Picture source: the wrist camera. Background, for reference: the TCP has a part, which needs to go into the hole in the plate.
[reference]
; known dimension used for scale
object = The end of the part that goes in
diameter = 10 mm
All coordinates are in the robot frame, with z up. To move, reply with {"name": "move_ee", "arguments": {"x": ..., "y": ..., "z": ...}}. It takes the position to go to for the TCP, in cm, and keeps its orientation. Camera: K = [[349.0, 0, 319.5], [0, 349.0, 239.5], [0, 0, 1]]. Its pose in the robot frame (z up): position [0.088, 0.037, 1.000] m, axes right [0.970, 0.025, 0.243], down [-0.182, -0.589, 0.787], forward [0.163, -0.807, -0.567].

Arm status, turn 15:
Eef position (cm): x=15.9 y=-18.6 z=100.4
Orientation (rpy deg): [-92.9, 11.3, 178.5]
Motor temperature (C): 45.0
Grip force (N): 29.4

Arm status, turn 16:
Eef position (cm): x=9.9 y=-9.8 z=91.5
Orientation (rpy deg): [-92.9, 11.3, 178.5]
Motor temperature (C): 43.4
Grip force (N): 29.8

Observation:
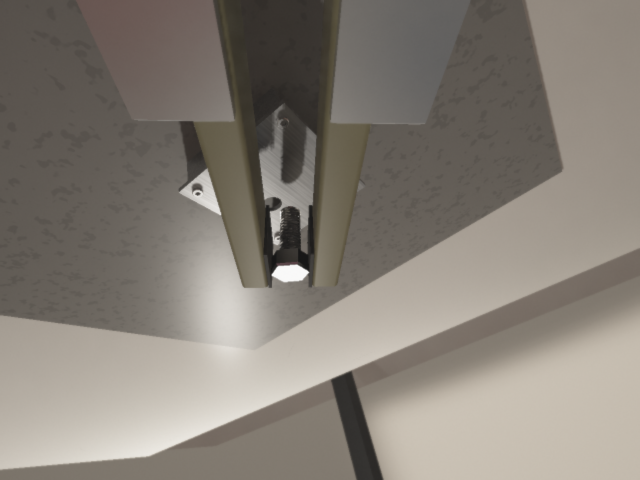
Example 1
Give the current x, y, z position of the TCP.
x=9.9 y=-9.8 z=91.5
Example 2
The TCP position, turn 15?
x=15.9 y=-18.6 z=100.4
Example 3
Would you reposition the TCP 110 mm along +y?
{"name": "move_ee", "arguments": {"x": 9.9, "y": 1.2, "z": 91.5}}
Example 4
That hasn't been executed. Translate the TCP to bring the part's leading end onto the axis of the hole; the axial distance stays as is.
{"name": "move_ee", "arguments": {"x": 9.1, "y": -9.9, "z": 91.5}}
